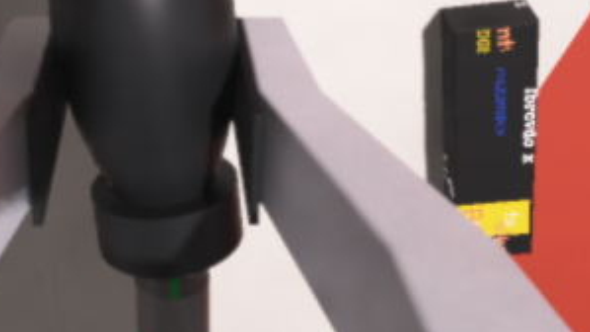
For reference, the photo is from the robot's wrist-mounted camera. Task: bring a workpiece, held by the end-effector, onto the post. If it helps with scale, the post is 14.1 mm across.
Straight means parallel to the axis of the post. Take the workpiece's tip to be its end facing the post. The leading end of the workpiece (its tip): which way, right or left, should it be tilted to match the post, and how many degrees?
Left, 5°
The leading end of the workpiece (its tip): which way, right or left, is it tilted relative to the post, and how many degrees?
Right, 5°
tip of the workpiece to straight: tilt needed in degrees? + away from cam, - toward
+3°
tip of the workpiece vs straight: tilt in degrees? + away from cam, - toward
-3°
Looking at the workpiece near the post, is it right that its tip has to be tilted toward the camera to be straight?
No
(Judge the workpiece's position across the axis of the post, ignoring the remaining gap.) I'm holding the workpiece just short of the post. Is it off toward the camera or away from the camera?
It's off toward the camera.
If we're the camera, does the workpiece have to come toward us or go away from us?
away from us
